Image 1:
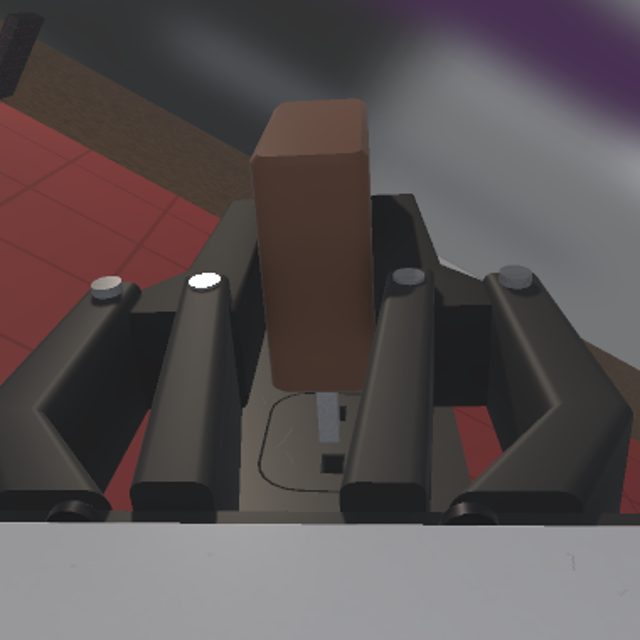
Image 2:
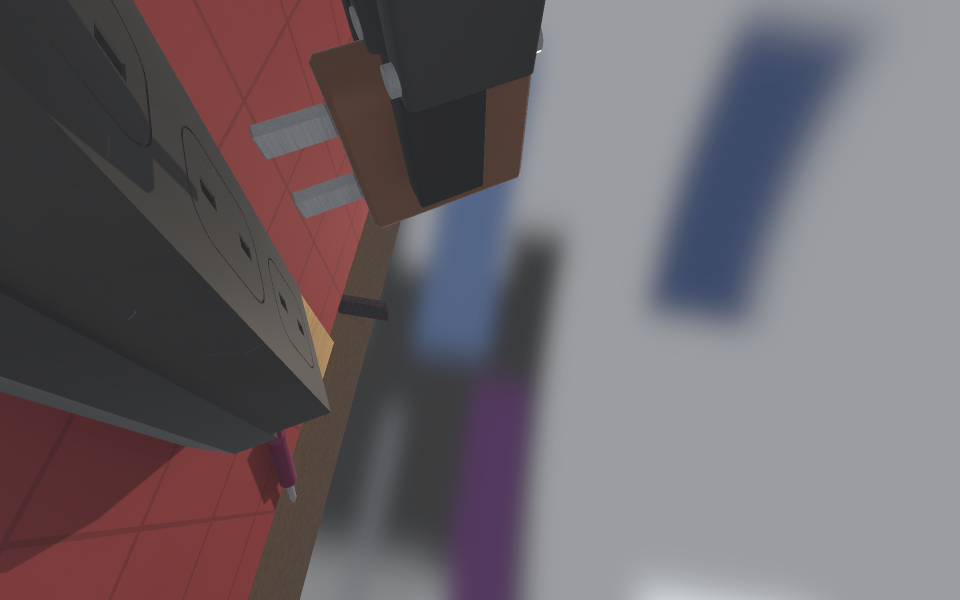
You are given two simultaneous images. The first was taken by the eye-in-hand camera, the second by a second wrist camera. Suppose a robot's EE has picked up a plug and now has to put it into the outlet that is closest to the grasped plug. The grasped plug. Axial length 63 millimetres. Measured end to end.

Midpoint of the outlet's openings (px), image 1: [334, 436]
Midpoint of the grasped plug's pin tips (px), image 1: [331, 401]
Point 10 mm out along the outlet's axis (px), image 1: [334, 400]
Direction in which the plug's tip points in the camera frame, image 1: [0.07, 0.92, 0.39]
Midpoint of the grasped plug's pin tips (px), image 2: [278, 178]
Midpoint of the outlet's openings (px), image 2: [228, 222]
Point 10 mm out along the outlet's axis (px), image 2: [269, 213]
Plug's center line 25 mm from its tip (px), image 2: [376, 145]
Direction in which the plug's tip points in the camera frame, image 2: [-0.91, 0.38, -0.17]
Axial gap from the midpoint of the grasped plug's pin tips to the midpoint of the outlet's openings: 15.8 mm
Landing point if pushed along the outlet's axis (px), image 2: [208, 193]
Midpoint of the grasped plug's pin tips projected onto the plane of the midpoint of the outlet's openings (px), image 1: [332, 463]

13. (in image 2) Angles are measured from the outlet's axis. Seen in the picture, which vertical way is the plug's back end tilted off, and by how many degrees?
Up, 6°

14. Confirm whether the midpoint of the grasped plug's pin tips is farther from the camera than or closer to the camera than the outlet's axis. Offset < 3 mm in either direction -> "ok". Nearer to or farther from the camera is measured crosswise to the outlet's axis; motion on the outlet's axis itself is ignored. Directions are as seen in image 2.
Closer

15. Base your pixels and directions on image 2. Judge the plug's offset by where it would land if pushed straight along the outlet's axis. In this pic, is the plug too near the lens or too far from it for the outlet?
Too near

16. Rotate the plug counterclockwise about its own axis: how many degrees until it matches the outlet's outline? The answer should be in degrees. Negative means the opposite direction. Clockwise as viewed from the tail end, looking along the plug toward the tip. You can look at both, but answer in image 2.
0

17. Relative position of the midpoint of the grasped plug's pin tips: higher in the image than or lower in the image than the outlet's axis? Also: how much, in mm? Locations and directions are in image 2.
7.7 mm higher

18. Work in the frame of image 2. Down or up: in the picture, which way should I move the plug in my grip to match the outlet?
down

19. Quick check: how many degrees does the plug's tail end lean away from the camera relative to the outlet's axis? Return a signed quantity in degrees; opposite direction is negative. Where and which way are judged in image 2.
-3

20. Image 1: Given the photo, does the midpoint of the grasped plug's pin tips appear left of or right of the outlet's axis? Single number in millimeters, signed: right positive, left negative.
-0.6

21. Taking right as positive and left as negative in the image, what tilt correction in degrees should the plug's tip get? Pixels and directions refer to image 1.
-3°

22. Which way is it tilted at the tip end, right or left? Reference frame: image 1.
right
